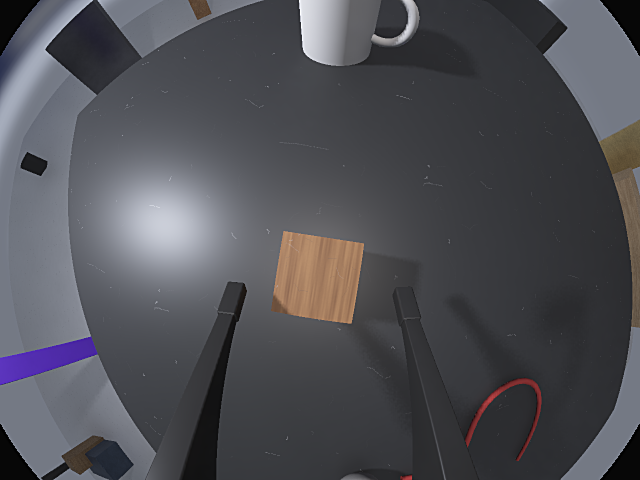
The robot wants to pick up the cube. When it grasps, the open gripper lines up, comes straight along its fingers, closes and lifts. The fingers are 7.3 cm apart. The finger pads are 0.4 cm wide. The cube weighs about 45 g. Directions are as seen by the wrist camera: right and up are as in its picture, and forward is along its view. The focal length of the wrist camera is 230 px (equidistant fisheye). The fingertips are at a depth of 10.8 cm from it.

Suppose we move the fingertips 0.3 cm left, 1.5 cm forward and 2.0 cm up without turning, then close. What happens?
It's held firmly, and lifts cleanly.

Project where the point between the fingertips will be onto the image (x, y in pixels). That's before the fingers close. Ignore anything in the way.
(314, 247)

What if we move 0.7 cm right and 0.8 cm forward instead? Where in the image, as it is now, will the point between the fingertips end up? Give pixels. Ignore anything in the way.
(333, 287)
